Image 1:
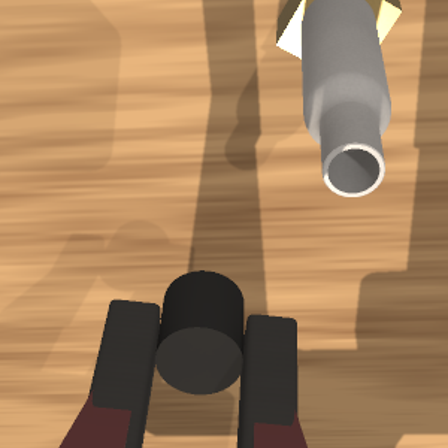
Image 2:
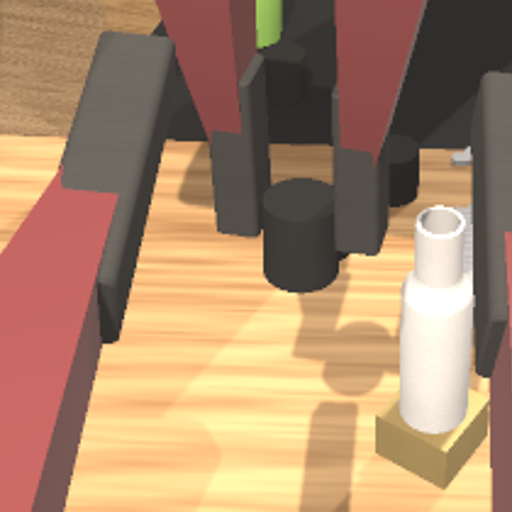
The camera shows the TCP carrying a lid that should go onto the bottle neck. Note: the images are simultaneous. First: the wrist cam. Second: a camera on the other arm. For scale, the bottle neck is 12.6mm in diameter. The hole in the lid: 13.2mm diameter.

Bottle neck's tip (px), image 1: (353, 171)
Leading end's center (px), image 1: (204, 303)
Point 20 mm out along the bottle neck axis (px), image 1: (360, 231)
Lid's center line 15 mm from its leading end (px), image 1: (200, 346)
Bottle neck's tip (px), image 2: (440, 221)
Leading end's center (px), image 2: (301, 270)
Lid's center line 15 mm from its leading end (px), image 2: (301, 216)
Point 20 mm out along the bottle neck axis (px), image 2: (442, 158)
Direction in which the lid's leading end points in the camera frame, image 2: [-0.05, 0.87, 0.49]
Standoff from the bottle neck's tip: 7.0 mm
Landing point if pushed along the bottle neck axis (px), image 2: (302, 292)
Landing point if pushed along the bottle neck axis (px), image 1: (206, 282)

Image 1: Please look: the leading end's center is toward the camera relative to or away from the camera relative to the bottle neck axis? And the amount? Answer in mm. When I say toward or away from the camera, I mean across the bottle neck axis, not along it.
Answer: Away, 29.1 mm

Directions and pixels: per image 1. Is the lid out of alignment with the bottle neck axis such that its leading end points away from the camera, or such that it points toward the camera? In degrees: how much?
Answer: Away, 5°

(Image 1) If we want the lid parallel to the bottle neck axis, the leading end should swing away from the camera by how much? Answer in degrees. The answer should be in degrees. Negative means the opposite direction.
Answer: -5

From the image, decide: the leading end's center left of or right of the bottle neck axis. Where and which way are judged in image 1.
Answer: Left

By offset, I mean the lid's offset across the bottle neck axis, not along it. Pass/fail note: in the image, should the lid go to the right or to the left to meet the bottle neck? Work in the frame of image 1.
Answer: To the right
